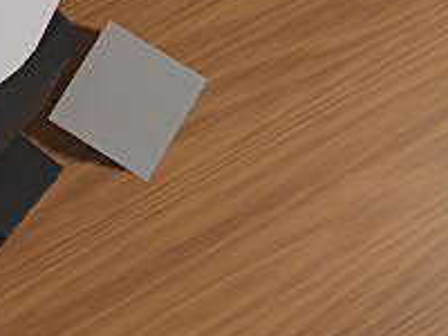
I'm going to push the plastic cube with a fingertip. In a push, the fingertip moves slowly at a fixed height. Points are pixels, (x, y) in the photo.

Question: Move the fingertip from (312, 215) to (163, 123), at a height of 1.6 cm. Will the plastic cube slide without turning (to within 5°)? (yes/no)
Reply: yes
